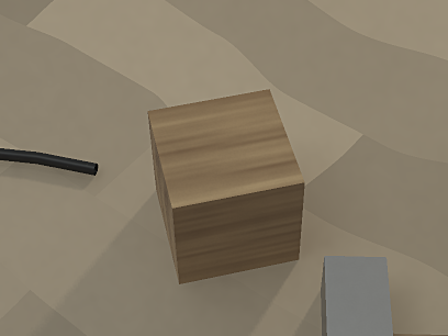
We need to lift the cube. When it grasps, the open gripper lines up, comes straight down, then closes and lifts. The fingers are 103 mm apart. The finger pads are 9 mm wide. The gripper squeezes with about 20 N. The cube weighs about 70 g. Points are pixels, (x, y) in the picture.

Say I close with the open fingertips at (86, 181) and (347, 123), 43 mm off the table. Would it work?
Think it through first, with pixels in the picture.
Way in: clear.
The fingers overlap it by 6 mm from their tips.
Width at the pads: 48 mm
Once gripped, the pads press on it head-on.
Weight: about 70 g
Center of mass: (224, 186), 2 mm horizontally from the middle of where it's gripped
The pads can hold that.
Answer: Yes.
